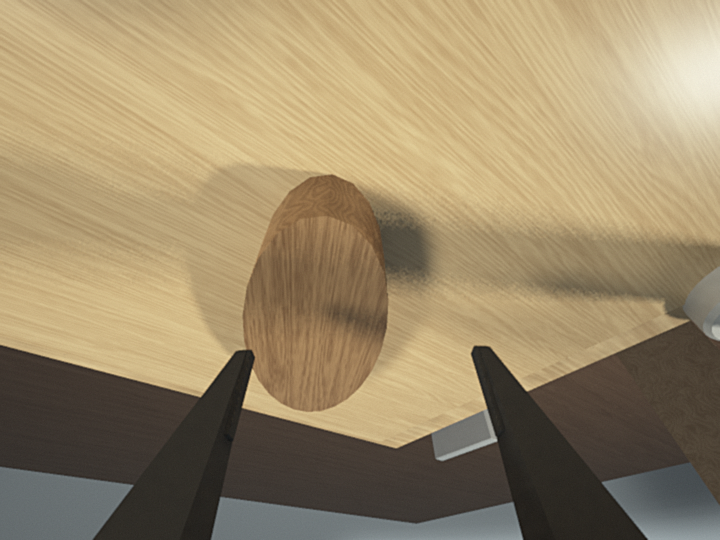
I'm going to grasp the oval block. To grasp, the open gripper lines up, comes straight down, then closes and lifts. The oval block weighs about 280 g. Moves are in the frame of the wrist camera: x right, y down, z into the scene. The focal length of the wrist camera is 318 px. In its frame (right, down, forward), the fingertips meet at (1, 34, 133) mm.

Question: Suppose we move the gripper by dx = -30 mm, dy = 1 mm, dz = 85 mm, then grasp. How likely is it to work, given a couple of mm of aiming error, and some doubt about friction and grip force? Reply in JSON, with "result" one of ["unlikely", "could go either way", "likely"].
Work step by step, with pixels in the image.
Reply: Open fingertips: (252, 322) and (384, 319)
Their height above the table: 13 mm
Way in: clear.
The fingers overlap it by 24 mm from their tips.
Width at the pads: 84 mm
Once gripped, the pads press on it about 5° from head-on.
Weight: about 280 g
Center of mass: (316, 322), 6 mm horizontally from the middle of where it's gripped
The pads can hold that.
Answer: {"result": "likely"}

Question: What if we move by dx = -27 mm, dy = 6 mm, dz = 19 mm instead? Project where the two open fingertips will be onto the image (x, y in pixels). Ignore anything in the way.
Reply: (211, 355) and (401, 352)

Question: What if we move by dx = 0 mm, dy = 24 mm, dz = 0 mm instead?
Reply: (254, 410) and (471, 407)
